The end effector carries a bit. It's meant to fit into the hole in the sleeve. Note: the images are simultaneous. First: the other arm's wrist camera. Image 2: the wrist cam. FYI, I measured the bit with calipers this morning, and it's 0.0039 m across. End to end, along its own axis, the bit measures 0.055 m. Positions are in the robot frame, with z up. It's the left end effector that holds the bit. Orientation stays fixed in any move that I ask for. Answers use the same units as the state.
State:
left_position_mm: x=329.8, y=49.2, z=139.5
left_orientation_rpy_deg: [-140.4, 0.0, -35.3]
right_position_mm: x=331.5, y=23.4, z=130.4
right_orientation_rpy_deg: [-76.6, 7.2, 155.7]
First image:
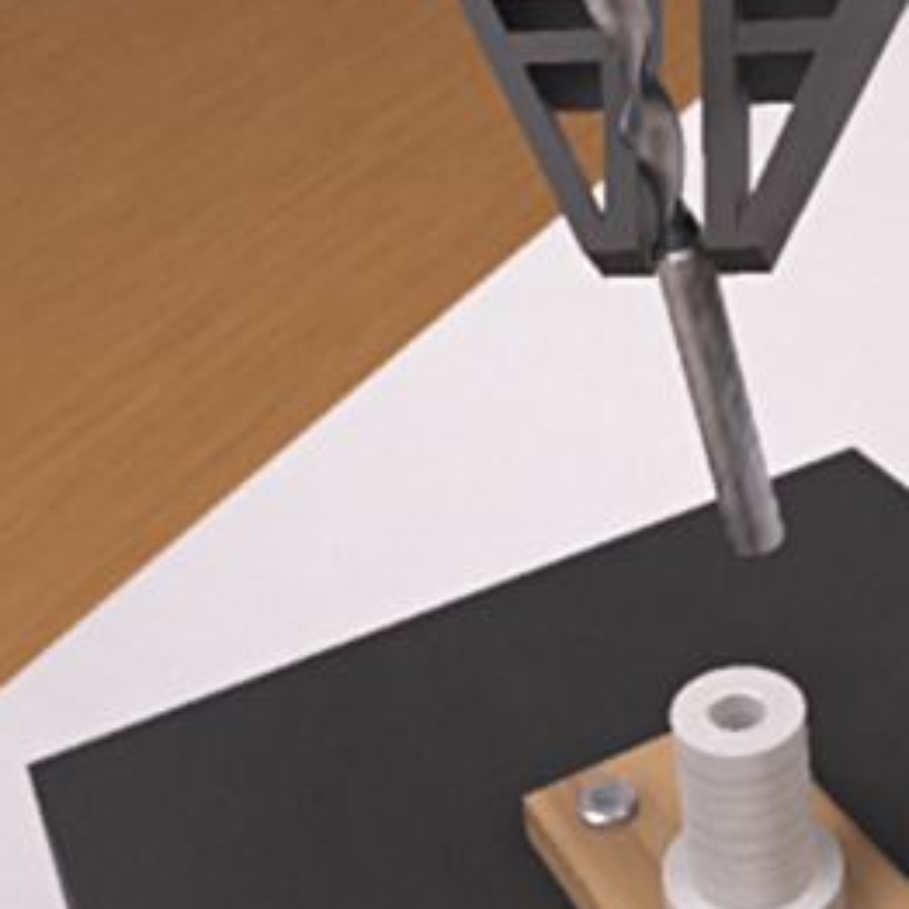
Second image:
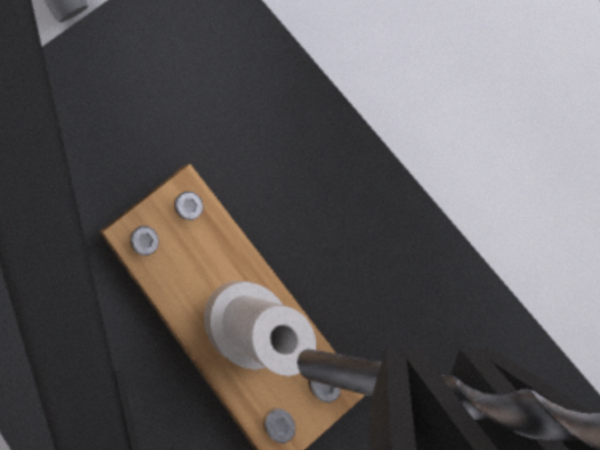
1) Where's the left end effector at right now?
x=329.8, y=49.2, z=139.5
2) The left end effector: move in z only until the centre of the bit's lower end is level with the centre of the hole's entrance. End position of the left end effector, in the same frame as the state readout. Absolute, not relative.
x=329.8, y=49.2, z=125.2
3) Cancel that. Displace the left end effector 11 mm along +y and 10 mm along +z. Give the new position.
x=329.8, y=60.2, z=149.5
